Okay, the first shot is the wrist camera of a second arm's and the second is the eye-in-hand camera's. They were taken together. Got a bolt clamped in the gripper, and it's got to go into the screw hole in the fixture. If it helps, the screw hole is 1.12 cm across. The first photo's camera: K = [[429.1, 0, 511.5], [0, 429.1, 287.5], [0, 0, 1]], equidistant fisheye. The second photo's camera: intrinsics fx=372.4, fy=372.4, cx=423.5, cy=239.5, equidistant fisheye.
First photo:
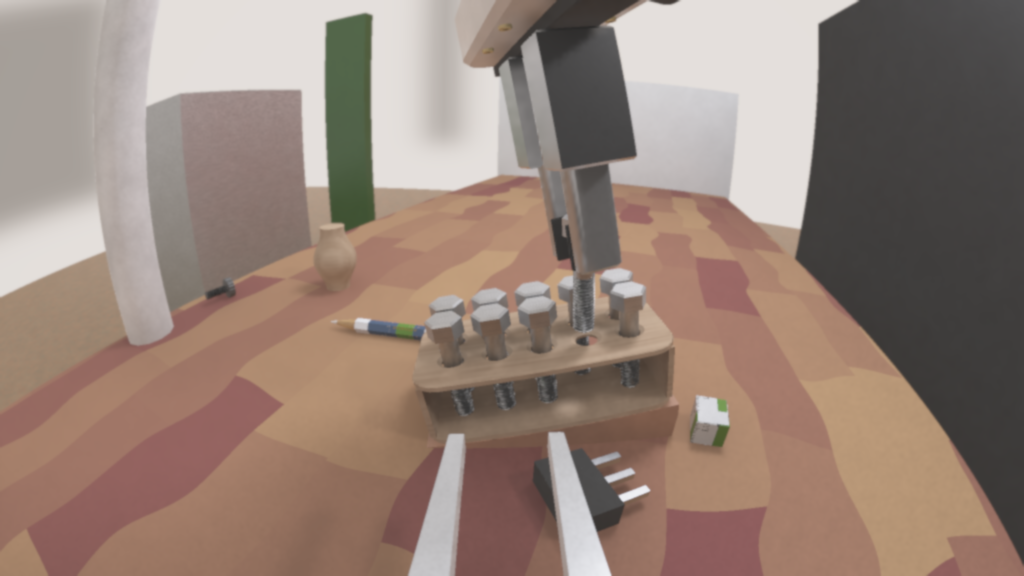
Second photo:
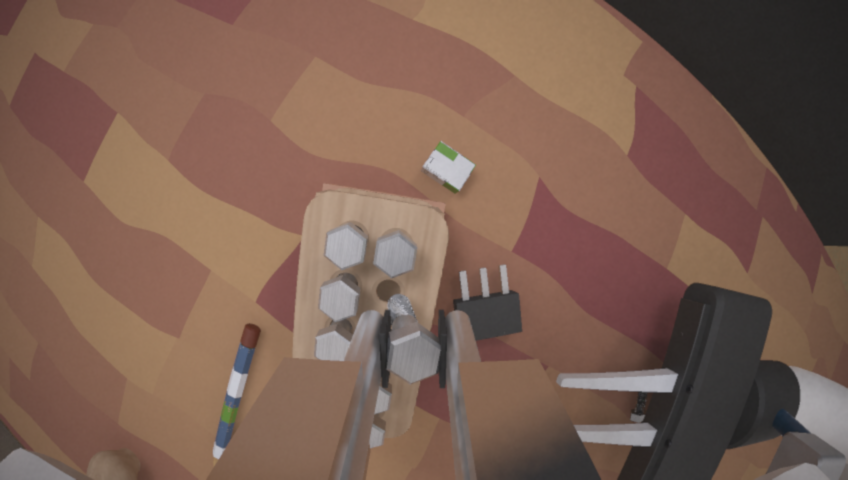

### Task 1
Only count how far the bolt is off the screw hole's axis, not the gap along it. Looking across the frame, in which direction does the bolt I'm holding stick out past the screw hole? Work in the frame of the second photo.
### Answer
To the right.

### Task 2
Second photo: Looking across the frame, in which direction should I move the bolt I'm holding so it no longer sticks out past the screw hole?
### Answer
To the left.

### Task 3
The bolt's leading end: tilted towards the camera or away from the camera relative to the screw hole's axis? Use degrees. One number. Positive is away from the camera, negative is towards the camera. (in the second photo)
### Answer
3

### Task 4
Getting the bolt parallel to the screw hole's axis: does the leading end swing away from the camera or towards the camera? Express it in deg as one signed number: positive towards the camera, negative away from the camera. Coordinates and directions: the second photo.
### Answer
3

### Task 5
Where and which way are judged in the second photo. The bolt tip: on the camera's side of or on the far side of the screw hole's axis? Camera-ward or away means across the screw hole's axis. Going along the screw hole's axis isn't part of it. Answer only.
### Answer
Far side

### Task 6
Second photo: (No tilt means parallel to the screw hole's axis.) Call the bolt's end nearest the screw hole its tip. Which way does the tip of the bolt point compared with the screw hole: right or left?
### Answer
Left

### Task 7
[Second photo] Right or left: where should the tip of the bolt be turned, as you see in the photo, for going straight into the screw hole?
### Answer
right
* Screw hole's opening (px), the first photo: [586, 337]
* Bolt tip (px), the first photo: [583, 327]
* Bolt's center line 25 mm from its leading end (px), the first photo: [583, 279]
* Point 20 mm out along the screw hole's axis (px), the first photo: [583, 300]
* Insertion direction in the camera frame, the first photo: [0.14, 0.91, 0.38]
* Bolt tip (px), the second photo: [398, 304]
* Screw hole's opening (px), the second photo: [388, 292]
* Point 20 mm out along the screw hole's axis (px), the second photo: [386, 308]
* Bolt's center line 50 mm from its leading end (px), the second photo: [413, 353]
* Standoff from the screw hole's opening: 8.7 mm
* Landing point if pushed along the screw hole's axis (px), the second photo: [398, 297]
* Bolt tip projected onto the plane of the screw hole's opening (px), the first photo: [584, 343]

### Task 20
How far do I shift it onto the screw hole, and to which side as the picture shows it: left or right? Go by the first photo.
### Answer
0.9 mm to the right

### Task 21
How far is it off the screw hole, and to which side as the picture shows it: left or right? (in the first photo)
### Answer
0.9 mm to the left
